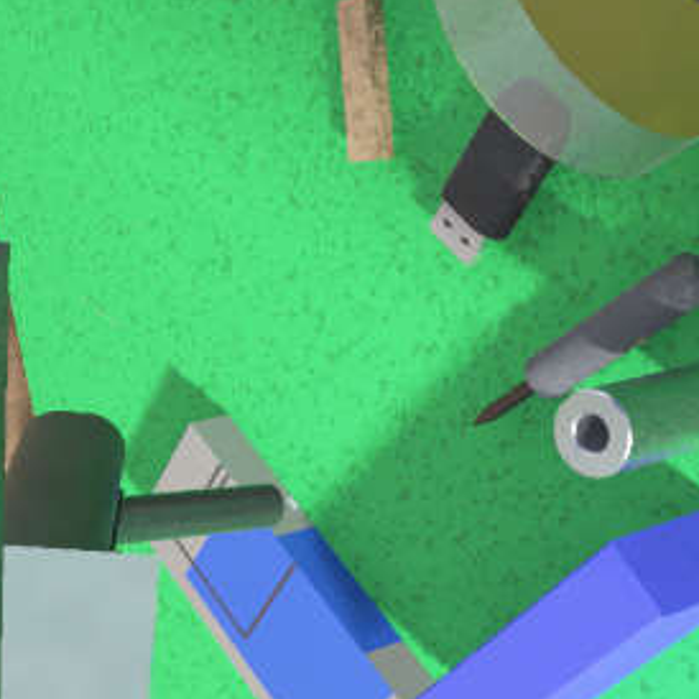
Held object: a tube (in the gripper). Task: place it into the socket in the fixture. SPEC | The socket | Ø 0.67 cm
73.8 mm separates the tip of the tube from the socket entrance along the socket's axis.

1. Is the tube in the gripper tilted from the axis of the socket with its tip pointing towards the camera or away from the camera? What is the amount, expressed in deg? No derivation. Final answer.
away, 4°
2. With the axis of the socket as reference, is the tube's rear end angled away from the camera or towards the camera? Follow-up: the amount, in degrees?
towards, 4°
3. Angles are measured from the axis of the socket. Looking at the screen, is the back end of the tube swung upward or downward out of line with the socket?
upward
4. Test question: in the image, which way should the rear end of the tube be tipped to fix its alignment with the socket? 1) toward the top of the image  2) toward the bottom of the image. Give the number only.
2
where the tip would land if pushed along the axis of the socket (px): [578, 425]
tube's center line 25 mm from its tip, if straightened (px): [132, 540]
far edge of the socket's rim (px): [574, 438]
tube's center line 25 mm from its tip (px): [136, 518]
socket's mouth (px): [590, 434]
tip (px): [268, 505]
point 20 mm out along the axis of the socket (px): [516, 453]
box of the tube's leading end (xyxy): [252, 483, 284, 527]
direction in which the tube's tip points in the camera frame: [0.78, -0.05, 0.62]
